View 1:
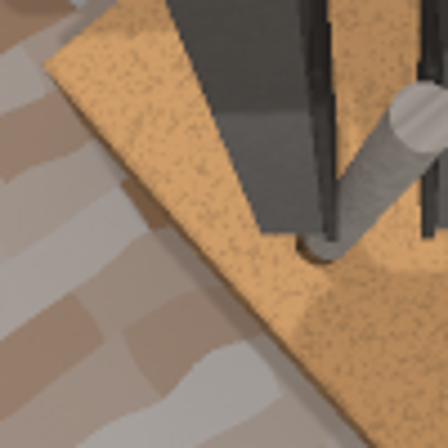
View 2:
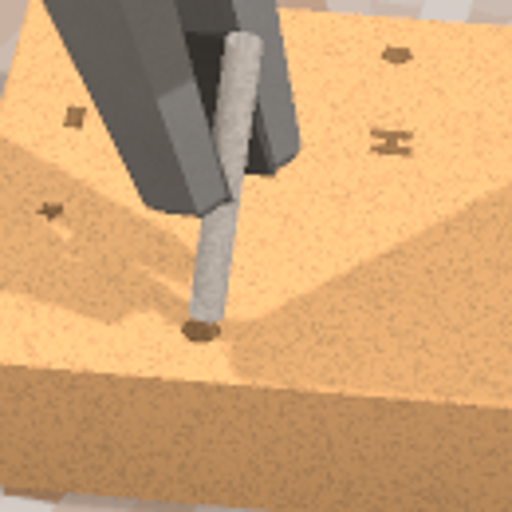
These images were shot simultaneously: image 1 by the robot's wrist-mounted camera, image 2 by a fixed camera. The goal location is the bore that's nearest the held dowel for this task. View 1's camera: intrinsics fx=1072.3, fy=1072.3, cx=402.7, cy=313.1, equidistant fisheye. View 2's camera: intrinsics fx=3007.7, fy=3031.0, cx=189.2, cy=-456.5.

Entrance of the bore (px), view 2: [200, 330]
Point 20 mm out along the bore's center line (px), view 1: [323, 200]

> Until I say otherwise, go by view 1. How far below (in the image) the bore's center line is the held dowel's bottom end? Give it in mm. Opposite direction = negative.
0

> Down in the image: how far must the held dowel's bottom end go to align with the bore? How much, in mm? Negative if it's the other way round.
0
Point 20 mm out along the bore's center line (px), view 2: [204, 214]
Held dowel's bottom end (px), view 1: [329, 236]
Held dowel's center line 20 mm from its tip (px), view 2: [223, 189]

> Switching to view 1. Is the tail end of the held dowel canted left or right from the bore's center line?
Right
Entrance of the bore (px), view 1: [320, 241]
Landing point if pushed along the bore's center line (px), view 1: [329, 241]
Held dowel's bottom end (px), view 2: [206, 312]
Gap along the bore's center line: 3 mm
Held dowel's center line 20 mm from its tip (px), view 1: [363, 194]
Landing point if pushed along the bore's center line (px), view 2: [205, 327]
